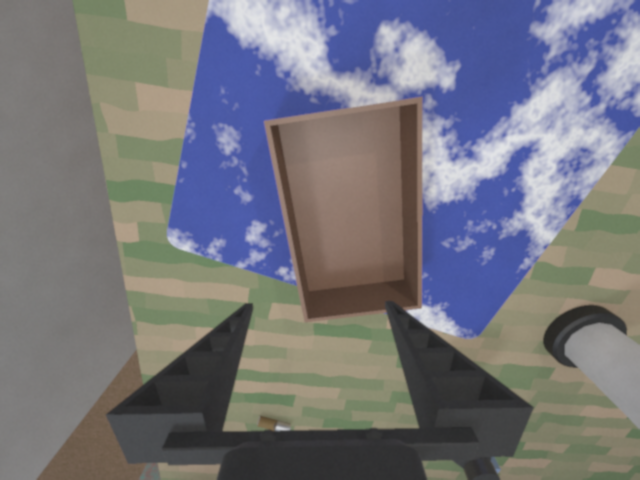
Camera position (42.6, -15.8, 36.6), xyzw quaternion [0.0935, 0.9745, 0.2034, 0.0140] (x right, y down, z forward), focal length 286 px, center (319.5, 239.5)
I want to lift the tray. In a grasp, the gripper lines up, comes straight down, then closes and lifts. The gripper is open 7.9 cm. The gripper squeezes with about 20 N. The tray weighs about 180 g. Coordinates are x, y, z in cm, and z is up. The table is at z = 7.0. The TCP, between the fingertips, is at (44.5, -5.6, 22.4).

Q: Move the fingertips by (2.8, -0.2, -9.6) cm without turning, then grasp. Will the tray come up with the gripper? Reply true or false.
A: false

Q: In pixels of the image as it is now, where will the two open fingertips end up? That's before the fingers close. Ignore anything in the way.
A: (244, 244) and (331, 243)

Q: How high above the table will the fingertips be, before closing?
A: 5.9 cm

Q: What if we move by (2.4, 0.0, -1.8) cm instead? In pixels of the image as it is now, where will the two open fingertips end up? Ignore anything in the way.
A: (223, 295) and (343, 293)

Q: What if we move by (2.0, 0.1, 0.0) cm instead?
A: (222, 312) and (352, 310)
